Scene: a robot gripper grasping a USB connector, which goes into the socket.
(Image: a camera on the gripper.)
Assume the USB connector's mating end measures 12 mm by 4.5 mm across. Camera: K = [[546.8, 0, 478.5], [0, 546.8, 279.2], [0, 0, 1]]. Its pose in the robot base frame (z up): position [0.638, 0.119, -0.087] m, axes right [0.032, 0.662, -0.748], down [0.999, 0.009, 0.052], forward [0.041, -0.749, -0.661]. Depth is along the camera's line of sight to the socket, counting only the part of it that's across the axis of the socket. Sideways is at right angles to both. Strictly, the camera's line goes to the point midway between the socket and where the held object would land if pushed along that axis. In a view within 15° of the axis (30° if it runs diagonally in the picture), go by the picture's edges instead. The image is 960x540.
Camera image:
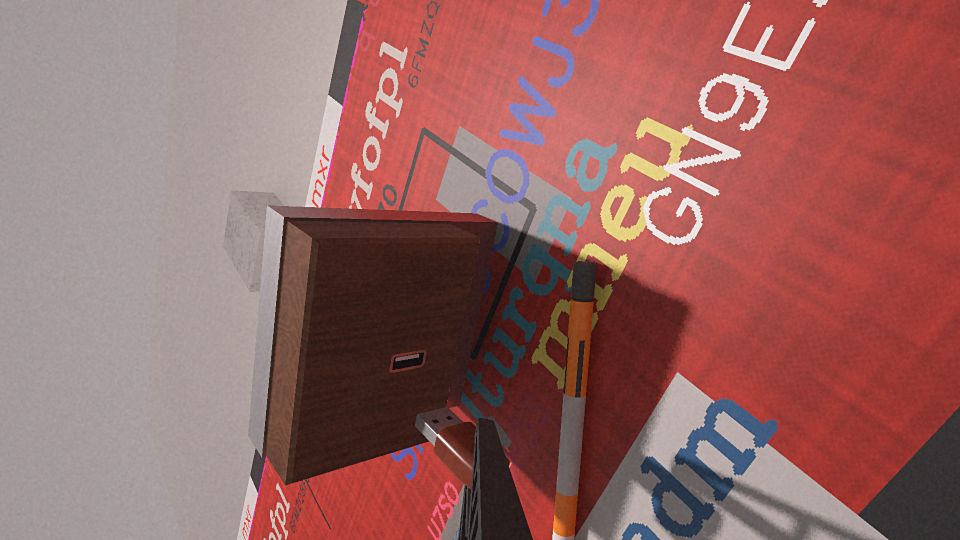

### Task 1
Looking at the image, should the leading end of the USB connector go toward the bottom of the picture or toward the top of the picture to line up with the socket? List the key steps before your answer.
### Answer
Tip at [431, 415], socket at [408, 360]
Gap along the axis ≈ 18.6 mm
Pushed straight in, it lands at [400, 387]
Its miss has a component of 25.8 px toward the bottom of the picture
Scale that way ≈ 2.99 px/mm
Offset = 25.8 / 2.99 = 8.6 mm
Answer: up

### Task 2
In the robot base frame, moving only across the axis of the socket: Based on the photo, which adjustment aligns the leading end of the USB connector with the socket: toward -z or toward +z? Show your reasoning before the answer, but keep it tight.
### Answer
Move toward the bottom of the picture ≈ -8.6 mm, along [0.71, -0.25, 0.66]
Move further from the camera ≈ -5.6 mm, along [0.62, -0.22, -0.75]
z: -8.6 × 0.66 + -5.6 × -0.75 = -1.5 mm
Answer: -z

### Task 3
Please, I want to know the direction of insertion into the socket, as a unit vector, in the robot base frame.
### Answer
[-0.34, -0.94, 0.00]

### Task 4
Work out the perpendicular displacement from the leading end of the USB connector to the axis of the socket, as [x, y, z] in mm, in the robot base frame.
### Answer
[-9.6, 3.4, -1.5]

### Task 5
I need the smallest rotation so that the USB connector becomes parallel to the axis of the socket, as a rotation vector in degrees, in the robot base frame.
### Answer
[-1, 1, 1]

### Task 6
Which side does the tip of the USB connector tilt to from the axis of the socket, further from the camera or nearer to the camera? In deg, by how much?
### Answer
0°

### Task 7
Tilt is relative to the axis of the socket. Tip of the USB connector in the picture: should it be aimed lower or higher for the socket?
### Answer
lower

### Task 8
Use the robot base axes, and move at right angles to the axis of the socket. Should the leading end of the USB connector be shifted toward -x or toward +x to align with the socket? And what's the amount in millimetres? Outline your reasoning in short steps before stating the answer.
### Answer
Move toward the bottom of the picture ≈ -8.6 mm, along [0.71, -0.25, 0.66]
Move further from the camera ≈ -5.6 mm, along [0.62, -0.22, -0.75]
x: -8.6 × 0.71 + -5.6 × 0.62 = -9.6 mm
Answer: -x, 9.6 mm

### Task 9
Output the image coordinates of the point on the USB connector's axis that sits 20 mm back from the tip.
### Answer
[468, 452]

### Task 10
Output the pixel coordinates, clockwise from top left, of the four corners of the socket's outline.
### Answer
[394, 357], [424, 352], [422, 364], [391, 370]

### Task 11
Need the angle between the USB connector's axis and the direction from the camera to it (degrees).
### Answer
50°
